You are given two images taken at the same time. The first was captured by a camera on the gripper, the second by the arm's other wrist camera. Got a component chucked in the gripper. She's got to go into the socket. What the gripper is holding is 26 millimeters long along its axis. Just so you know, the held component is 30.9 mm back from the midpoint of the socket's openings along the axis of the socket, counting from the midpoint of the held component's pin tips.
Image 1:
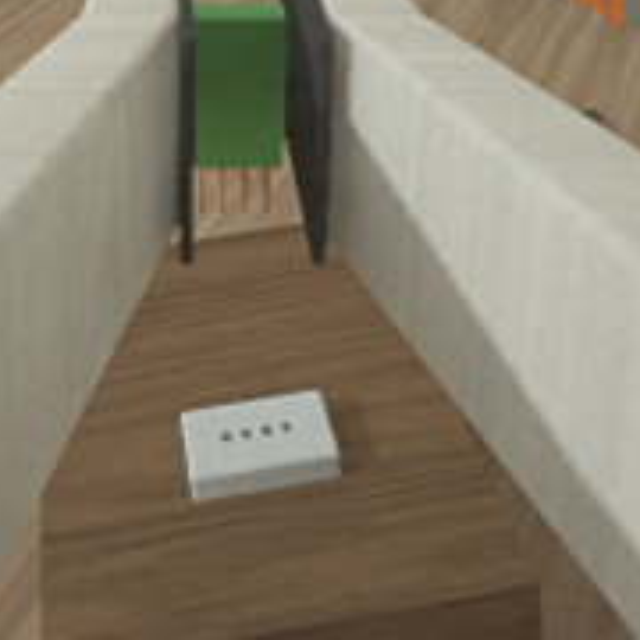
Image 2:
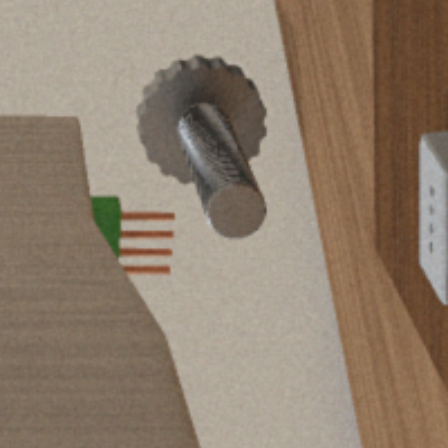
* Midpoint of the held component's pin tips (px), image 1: (232, 211)
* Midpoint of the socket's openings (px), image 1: (257, 431)
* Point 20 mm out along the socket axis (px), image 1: (241, 292)
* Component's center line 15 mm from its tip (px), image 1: (234, 95)
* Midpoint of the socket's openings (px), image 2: (431, 218)
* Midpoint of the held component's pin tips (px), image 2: (172, 243)
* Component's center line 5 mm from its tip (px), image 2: (130, 243)
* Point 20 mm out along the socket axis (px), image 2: (263, 235)
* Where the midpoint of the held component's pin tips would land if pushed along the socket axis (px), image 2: (430, 218)
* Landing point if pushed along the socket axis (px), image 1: (257, 429)

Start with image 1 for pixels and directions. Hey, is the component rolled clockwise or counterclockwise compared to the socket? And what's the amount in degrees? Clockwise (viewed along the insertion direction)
5° clockwise

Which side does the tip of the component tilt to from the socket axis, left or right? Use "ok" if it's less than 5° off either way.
Left

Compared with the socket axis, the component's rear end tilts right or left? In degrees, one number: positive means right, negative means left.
7

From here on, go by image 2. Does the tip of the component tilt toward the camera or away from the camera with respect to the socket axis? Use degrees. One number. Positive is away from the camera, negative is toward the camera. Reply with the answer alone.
3

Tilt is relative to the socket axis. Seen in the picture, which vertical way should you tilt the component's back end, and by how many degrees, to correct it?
Down, 6°

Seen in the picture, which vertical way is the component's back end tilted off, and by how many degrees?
Up, 6°
